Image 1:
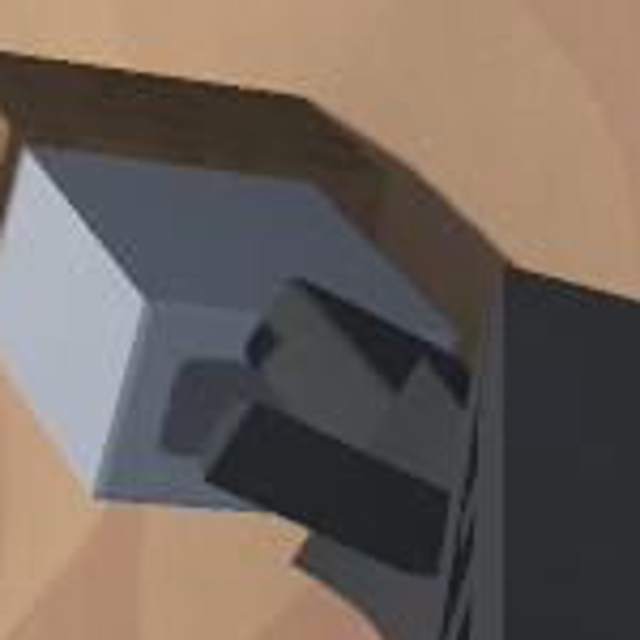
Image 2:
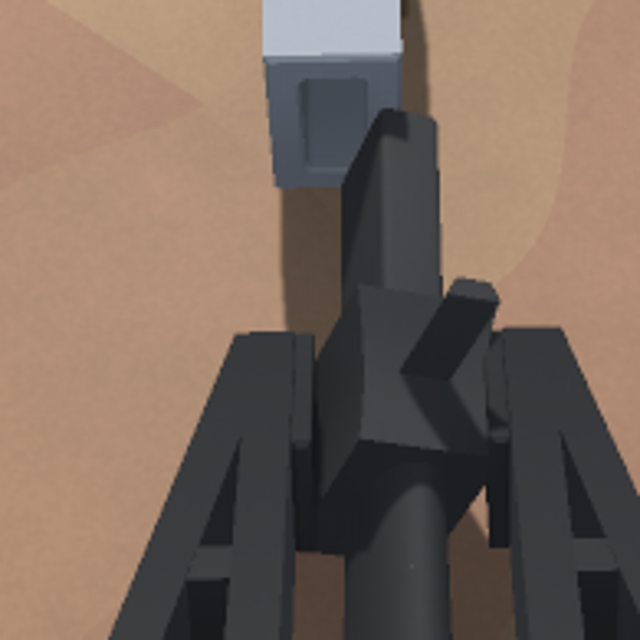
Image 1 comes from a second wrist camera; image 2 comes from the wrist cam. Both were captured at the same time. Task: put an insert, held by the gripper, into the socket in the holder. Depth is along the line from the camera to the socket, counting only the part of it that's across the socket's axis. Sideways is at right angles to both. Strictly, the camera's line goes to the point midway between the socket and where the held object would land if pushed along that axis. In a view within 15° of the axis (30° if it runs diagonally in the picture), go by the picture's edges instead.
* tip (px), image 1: (351, 354)
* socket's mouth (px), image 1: (281, 419)
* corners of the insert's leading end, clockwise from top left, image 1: (291, 272), (458, 357), (410, 433), (241, 351)
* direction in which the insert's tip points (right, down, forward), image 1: [-0.41, -0.33, 0.85]
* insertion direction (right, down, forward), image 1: [-0.41, -0.32, 0.86]
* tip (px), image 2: (388, 151)
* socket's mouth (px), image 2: (335, 126)
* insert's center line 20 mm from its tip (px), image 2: (391, 359)
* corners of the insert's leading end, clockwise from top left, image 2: (381, 106), (437, 117), (394, 193), (341, 184)
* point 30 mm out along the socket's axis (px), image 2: (339, 447)
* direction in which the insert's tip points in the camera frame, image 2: [-0.03, -0.84, 0.54]
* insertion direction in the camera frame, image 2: [-0.03, -0.84, 0.54]
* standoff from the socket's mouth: 0.8 mm
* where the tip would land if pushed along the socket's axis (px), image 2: (388, 143)
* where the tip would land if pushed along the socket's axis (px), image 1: (346, 348)
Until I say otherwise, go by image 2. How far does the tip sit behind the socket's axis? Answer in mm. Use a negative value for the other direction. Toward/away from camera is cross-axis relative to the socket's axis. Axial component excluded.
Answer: 2.4
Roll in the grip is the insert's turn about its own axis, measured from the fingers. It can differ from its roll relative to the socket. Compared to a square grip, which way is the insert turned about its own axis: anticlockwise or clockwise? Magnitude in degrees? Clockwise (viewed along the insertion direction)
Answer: clockwise, 18°
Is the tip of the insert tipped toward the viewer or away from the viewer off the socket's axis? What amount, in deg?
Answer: 0°
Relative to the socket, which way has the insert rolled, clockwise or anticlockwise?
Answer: clockwise
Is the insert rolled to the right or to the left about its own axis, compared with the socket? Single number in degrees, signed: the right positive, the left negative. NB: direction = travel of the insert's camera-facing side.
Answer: 18
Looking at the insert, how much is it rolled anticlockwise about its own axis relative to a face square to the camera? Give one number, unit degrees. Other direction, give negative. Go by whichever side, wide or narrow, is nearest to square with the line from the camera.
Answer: -18
